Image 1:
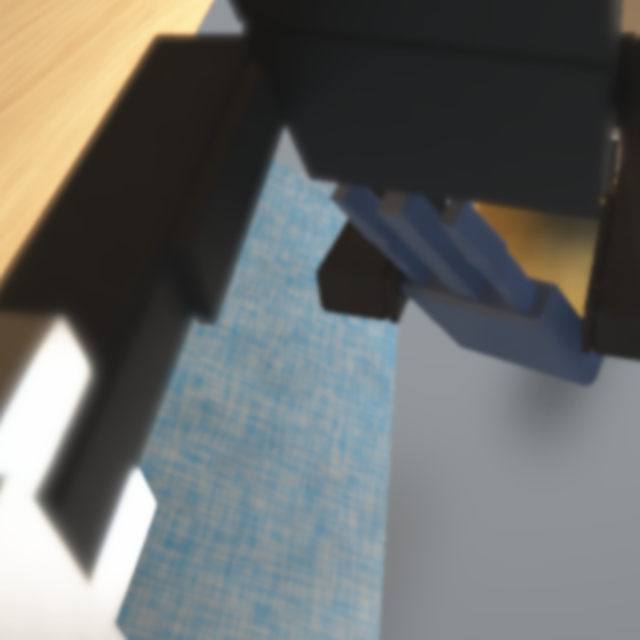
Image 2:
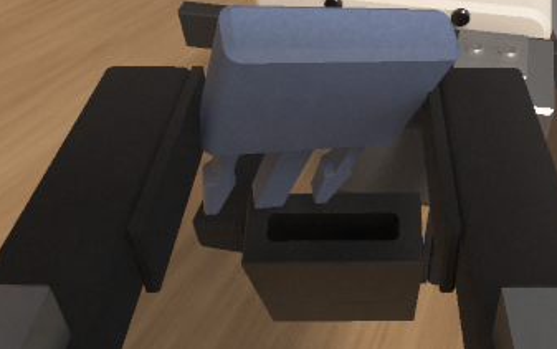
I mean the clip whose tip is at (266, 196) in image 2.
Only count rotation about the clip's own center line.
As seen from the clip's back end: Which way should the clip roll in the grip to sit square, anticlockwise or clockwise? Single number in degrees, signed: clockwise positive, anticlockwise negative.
13
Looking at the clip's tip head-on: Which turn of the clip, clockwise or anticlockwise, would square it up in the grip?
Anticlockwise
